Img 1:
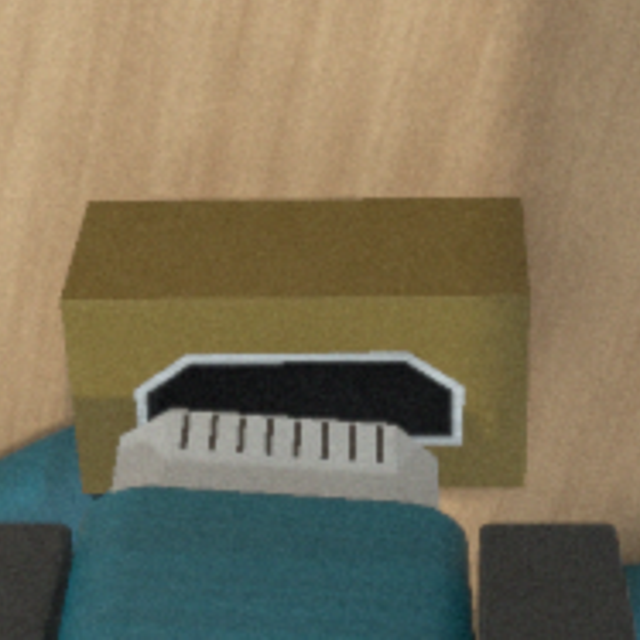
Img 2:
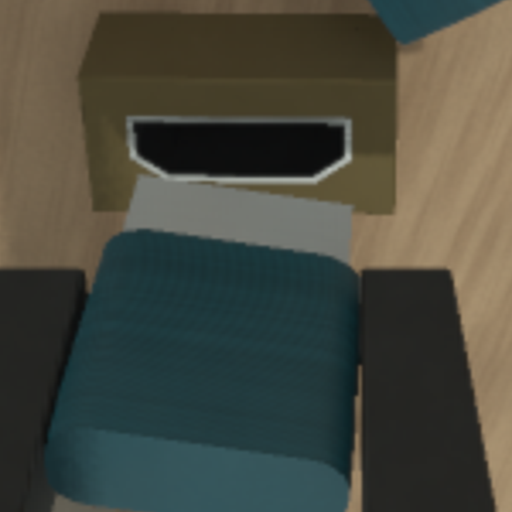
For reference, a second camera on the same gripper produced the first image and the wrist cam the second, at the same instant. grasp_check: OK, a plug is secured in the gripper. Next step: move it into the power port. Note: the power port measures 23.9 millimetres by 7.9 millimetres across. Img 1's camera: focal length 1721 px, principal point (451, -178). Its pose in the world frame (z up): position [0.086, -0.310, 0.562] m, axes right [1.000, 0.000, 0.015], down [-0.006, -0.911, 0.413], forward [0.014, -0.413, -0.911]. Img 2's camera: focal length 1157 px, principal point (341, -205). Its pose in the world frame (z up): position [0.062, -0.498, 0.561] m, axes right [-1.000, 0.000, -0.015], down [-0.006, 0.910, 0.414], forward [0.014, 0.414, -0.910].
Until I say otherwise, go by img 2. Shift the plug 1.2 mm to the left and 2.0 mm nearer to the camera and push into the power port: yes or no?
No. Swing the plug's rear end 2 degrees to the right, pivoting on its leading end. Twist it 8 degrees anticlockwise, as seen from its rear end. Then make that move, and push it straight in.
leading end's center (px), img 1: (279, 452)
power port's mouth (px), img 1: (299, 400)
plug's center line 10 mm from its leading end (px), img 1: (273, 561)
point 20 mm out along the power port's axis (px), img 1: (280, 613)
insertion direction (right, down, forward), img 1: [-0.02, -0.41, 0.91]
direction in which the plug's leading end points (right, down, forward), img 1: [-0.05, -0.41, 0.91]
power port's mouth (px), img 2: (240, 149)
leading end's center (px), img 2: (242, 213)
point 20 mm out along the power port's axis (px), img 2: (220, 291)
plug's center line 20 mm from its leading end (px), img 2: (215, 373)
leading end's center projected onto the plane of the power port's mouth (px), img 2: (248, 164)
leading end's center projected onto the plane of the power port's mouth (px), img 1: (286, 379)
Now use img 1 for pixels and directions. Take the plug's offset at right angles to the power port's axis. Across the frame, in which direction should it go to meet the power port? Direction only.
right
